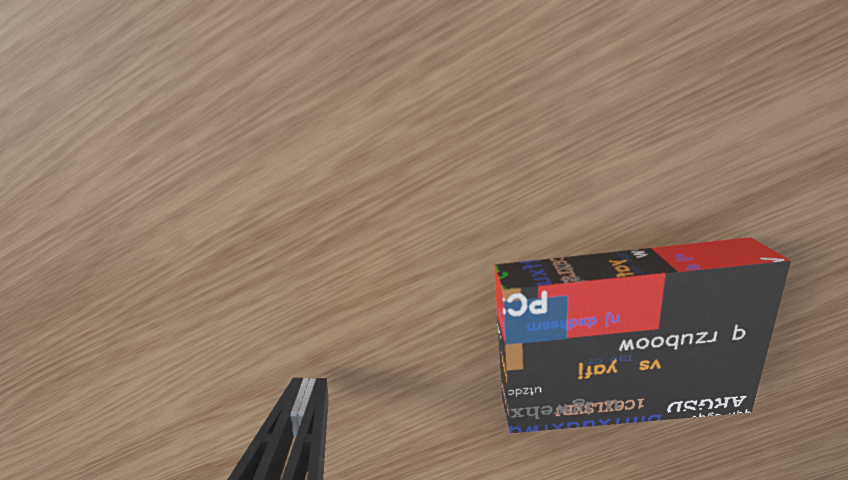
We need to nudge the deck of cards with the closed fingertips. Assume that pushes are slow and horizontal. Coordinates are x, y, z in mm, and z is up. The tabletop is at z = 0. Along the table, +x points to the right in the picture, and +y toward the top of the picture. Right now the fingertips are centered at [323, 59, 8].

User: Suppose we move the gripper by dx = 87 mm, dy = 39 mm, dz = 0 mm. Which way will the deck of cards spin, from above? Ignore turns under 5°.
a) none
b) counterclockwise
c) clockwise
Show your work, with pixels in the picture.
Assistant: The push goes from [311, 388] to [569, 295].
In the picture, it goes mostly right.
The center of mass is at [625, 339].
The push's line passes above the center of mass.
Pushing right, above the center of mass, turns it clockwise.
Answer: c

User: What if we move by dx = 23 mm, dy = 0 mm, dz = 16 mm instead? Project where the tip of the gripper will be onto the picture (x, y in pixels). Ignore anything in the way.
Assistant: [370, 425]

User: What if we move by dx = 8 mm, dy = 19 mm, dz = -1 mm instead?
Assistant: [329, 343]

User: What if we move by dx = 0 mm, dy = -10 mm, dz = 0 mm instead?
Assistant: [314, 409]
